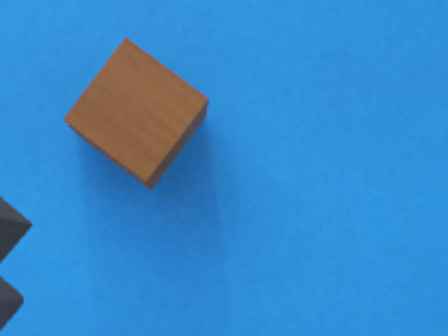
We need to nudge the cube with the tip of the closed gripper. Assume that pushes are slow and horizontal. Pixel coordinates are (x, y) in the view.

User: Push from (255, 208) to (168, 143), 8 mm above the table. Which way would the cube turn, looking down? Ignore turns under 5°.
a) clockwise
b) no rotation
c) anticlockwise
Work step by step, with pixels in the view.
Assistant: In the view, it goes mostly left.
The center of mass is at (139, 118).
The push's line passes through the center of mass.
Pushing left, through the center of mass, slides it with almost no turn.
Answer: b
